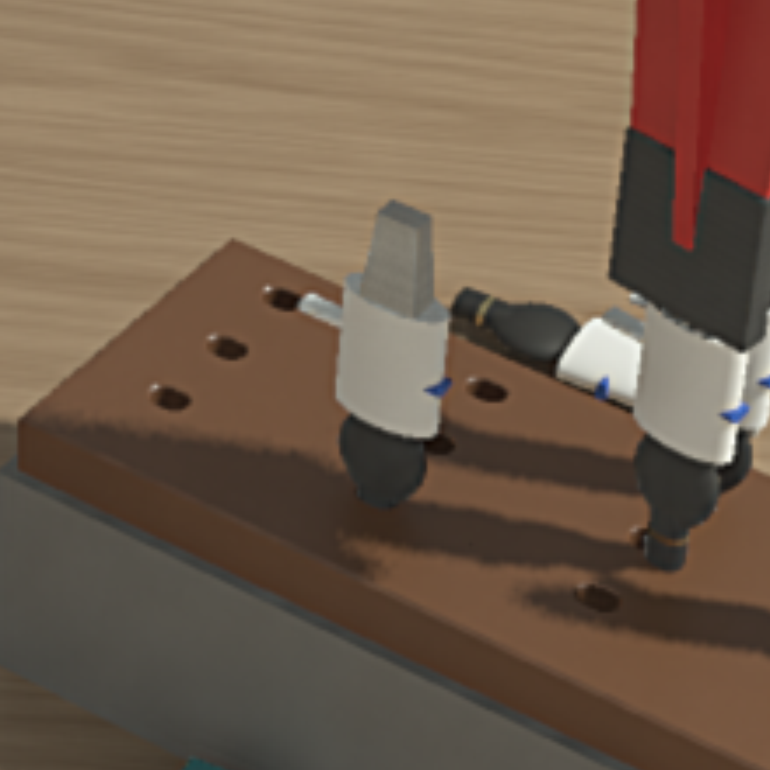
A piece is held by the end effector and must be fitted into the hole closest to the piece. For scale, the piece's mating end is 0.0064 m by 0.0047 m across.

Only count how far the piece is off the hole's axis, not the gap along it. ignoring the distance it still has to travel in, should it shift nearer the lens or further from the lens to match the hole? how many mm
further from the lens, 4.0 mm
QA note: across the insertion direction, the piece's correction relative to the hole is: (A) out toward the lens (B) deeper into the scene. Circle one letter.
B
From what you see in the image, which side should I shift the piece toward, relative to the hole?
The left
